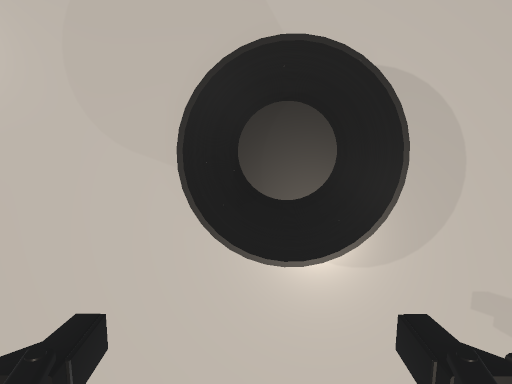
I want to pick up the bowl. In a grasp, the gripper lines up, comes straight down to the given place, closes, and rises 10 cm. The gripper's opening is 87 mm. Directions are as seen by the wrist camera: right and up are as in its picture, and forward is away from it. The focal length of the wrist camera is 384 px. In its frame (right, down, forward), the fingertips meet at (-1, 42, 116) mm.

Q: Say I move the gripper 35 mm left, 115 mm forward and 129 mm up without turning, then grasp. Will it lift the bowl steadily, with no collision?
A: No.
